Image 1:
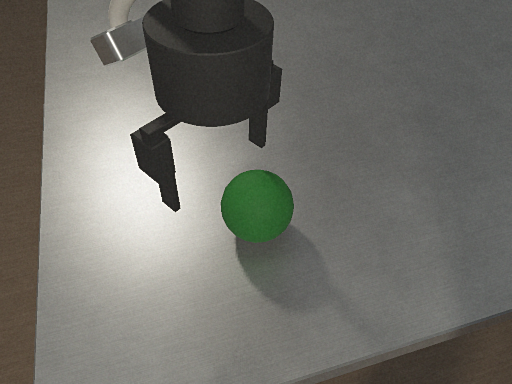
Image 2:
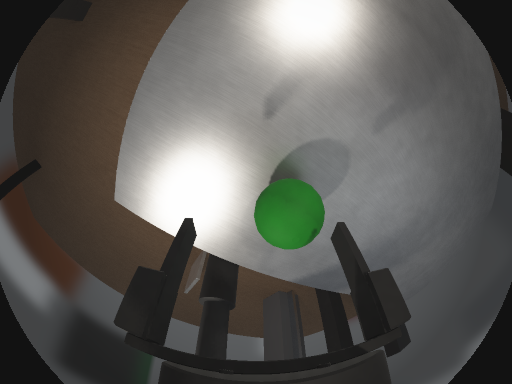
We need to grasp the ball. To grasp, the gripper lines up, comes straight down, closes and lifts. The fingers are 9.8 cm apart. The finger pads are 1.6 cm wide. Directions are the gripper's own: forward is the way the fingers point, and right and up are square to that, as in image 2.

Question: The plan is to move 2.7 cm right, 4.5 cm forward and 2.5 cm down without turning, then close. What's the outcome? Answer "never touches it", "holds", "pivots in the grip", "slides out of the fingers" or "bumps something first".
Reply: holds

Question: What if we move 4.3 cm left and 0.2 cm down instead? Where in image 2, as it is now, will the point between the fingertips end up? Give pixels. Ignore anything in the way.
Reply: [203, 228]

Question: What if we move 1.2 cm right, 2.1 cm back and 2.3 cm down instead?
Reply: [282, 274]

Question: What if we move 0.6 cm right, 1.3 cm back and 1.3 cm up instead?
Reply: [279, 229]

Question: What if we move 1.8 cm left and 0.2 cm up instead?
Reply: [238, 226]
